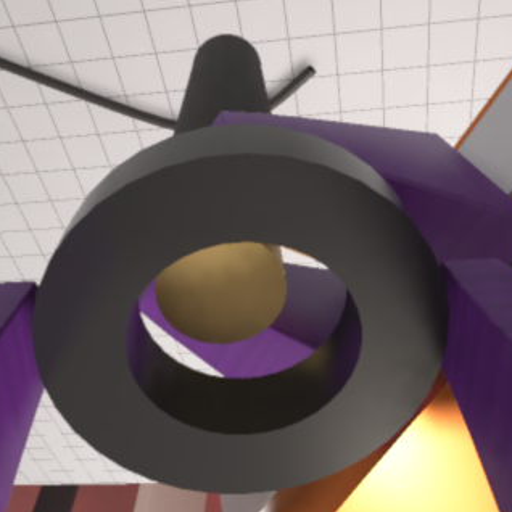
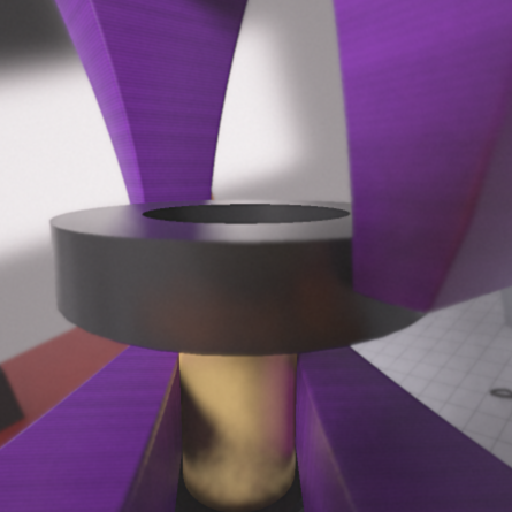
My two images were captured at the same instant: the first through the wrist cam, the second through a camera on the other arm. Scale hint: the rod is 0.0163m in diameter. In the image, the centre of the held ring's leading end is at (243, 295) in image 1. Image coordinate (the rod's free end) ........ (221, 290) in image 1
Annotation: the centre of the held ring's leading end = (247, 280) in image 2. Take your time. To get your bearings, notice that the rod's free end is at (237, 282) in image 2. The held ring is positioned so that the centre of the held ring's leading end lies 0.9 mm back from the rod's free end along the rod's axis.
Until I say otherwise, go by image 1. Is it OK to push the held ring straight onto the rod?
Yes. It's lined up and straight, so push it straight on.
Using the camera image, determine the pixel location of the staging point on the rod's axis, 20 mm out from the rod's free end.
(217, 420)
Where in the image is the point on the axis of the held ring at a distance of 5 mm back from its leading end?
(244, 321)
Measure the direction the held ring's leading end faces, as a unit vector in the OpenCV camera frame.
[-0.06, -0.36, 0.93]
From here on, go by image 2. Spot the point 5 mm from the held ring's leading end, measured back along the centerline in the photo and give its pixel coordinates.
(246, 242)
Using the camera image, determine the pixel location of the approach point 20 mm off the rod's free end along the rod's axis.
(236, 130)
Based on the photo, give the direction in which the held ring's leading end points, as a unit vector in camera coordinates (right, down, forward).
[0.00, 0.99, 0.17]
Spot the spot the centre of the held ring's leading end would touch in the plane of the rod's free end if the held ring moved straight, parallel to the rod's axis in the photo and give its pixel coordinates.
(247, 287)
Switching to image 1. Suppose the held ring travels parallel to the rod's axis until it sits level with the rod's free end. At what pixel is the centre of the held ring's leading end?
(243, 291)
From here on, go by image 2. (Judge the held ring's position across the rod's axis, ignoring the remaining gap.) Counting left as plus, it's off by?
-1.2 mm
